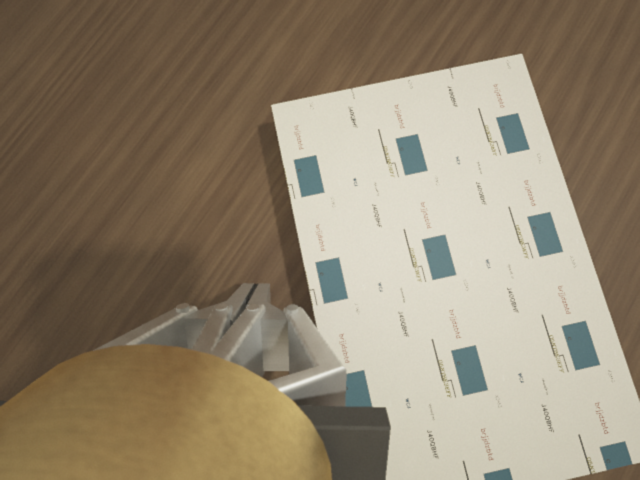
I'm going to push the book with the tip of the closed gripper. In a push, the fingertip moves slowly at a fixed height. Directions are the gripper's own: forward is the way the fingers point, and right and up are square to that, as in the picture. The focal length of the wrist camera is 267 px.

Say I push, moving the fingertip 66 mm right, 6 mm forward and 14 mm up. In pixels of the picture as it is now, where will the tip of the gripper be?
(388, 275)

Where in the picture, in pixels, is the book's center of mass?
(438, 267)

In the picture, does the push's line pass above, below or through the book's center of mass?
Through it

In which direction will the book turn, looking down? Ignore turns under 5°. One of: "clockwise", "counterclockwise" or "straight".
straight
